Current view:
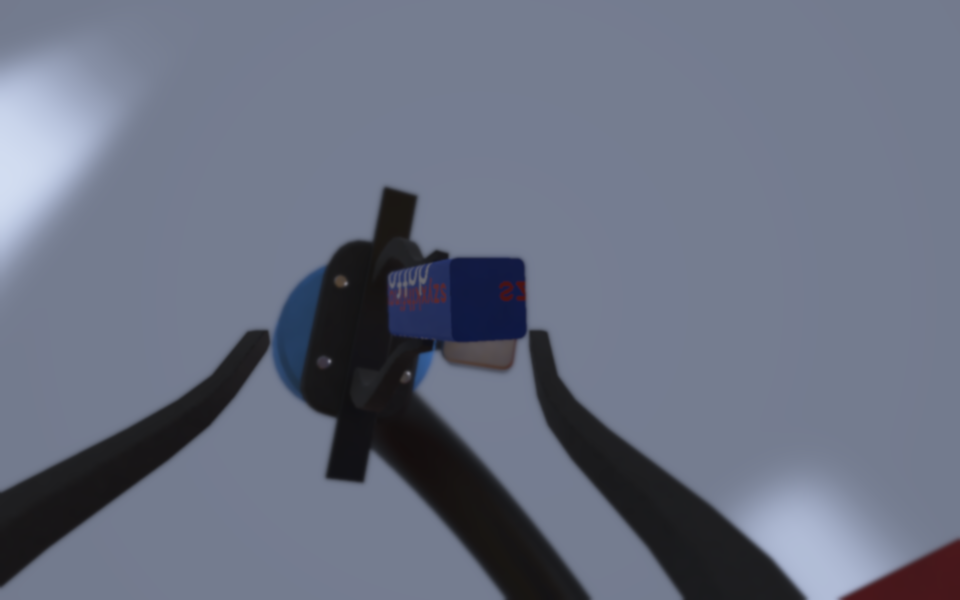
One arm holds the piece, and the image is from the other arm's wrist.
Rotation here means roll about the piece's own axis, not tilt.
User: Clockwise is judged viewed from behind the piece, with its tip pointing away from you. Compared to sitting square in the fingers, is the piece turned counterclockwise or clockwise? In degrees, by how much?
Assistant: Clockwise, 14 degrees

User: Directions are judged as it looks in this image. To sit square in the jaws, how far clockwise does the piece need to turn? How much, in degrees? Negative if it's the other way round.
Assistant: 14

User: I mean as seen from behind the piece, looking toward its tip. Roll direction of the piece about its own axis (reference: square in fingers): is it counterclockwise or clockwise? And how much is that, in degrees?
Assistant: Clockwise, 14 degrees

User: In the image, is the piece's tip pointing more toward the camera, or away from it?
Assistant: Toward
